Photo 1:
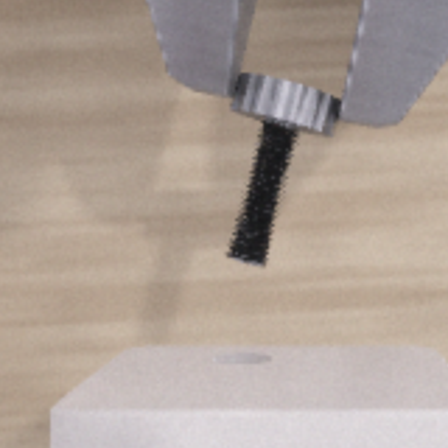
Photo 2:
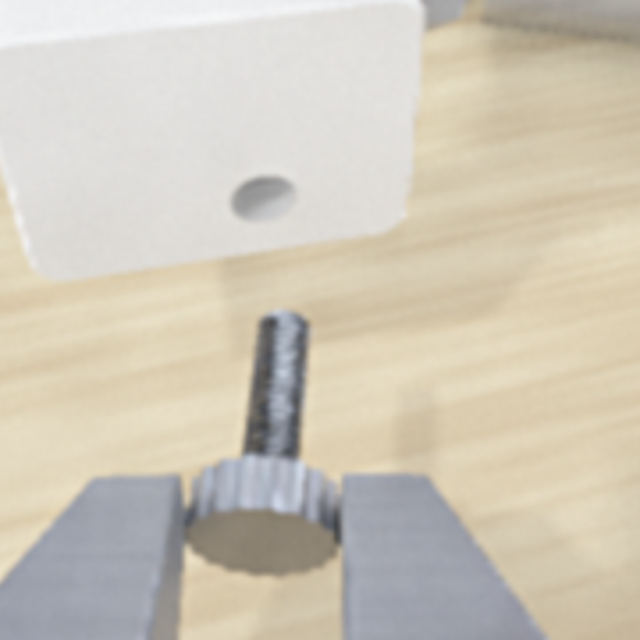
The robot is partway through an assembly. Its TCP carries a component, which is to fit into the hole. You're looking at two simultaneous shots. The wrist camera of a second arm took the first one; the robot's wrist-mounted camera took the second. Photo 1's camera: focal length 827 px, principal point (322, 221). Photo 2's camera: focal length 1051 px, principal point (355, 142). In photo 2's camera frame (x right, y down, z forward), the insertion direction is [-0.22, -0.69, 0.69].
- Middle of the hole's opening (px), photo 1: (242, 358)
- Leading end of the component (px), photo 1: (245, 261)
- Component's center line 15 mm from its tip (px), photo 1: (279, 133)
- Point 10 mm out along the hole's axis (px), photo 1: (242, 264)
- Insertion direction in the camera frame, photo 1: [0.00, 1.00, 0.03]
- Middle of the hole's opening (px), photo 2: (263, 199)
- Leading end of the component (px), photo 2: (285, 325)
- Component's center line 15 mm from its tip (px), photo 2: (268, 480)
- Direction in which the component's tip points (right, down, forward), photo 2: [0.04, -0.70, 0.71]
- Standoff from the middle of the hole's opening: 9.8 mm
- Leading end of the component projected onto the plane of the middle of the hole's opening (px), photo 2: (267, 242)
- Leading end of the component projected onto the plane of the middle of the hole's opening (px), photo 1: (246, 348)

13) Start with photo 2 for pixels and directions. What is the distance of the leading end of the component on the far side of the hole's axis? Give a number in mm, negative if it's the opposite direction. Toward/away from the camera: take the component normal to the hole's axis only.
6.2

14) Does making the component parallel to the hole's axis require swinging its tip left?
Yes

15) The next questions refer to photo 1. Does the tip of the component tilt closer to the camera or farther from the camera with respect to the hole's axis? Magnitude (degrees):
1° farther
